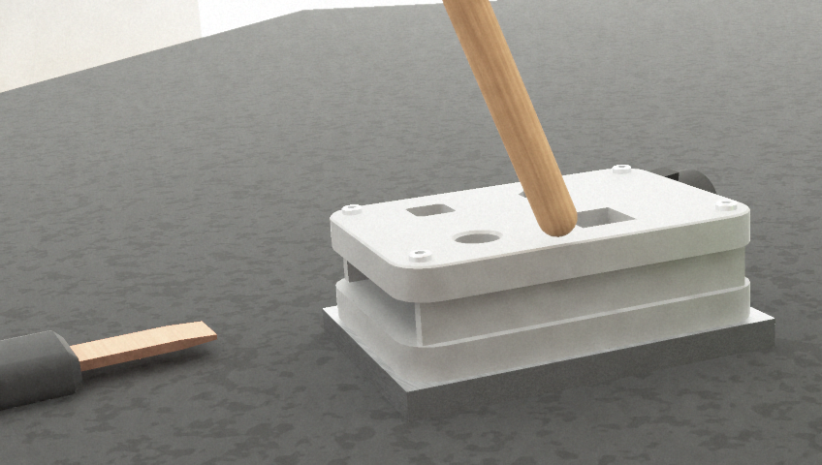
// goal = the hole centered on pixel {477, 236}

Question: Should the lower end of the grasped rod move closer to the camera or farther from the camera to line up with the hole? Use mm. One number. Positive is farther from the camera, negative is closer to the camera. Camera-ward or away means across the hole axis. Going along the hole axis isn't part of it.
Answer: 8
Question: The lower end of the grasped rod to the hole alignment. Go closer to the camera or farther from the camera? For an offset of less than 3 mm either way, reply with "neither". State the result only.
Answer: Farther
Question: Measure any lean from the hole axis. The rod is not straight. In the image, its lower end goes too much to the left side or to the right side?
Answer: right
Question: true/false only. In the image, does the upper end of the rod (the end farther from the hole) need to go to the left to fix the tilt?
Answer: false
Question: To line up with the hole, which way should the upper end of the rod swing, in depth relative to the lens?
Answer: Away from the lens
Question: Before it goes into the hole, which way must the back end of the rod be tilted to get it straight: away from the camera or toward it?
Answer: The back end must be tilted 8° away from the camera.
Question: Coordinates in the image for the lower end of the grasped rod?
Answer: (564, 233)
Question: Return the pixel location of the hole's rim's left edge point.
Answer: (454, 237)
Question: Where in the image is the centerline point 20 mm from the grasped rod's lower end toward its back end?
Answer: (524, 140)
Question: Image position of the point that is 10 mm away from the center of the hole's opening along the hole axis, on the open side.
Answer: (474, 186)
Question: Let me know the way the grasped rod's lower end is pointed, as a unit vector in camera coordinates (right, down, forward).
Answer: [0.40, 0.85, 0.34]
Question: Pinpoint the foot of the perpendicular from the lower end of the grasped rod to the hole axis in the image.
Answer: (476, 226)
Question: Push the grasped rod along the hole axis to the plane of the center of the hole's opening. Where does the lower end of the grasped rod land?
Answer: (564, 244)
